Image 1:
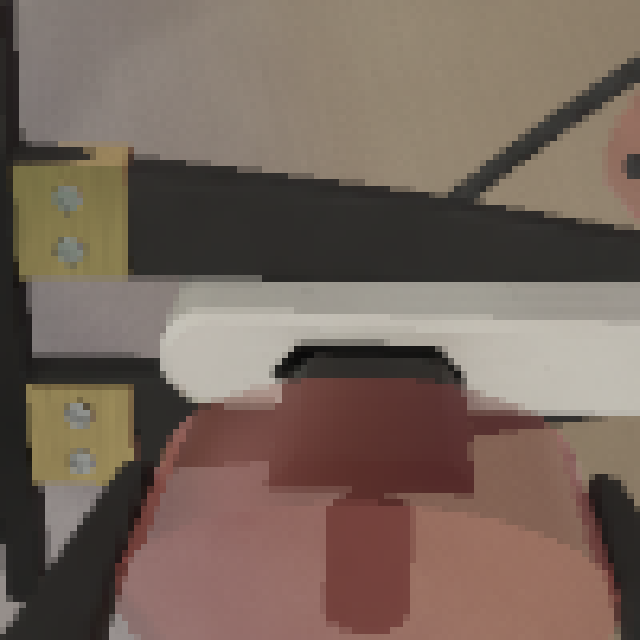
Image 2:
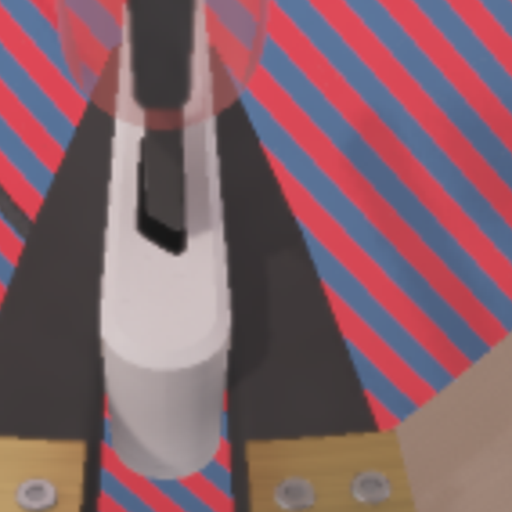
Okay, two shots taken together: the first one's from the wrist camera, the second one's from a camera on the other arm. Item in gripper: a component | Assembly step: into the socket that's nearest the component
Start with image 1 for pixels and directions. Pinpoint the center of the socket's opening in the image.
[369, 364]

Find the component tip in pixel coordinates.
[374, 372]

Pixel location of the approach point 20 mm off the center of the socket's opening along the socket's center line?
[366, 429]

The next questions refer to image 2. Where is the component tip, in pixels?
[163, 168]

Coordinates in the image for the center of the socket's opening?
[161, 182]

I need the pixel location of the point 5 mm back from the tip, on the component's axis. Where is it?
[163, 140]

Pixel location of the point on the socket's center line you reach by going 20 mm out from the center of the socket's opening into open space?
[160, 61]

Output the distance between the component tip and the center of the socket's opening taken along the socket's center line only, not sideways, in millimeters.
1.9 mm

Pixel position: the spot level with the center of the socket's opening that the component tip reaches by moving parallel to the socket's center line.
[163, 178]

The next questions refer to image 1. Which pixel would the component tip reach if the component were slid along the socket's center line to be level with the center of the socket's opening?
[374, 366]

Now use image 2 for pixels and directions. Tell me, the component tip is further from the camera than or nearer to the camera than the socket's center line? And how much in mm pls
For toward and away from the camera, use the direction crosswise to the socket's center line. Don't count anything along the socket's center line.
further, 0.8 mm
